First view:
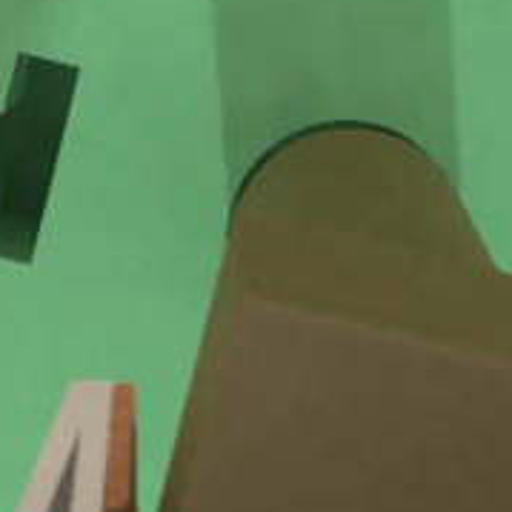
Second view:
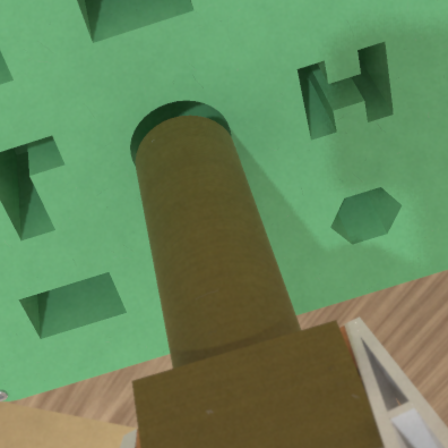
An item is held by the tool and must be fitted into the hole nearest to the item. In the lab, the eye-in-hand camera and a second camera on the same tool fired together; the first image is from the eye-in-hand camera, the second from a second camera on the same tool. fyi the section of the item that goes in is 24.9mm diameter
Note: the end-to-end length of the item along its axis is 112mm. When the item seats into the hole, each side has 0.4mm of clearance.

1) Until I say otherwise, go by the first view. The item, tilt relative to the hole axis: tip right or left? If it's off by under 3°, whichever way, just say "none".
none
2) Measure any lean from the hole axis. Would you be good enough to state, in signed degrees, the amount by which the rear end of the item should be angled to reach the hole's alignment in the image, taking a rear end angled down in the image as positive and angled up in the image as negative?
-5°
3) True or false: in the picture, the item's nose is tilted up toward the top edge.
True
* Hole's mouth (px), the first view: (345, 239)
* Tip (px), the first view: (349, 246)
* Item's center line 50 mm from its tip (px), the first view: (382, 370)
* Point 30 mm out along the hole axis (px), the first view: (367, 277)
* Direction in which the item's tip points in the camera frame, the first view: [0.00, -0.14, 0.99]
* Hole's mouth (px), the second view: (181, 144)
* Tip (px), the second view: (186, 160)
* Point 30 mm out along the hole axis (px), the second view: (202, 220)
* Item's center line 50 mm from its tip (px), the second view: (220, 289)
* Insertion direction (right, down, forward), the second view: [-0.16, -0.66, 0.74]
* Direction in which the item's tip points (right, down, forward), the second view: [-0.14, -0.60, 0.79]
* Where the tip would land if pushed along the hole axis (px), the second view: (181, 144)
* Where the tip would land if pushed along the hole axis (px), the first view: (345, 238)
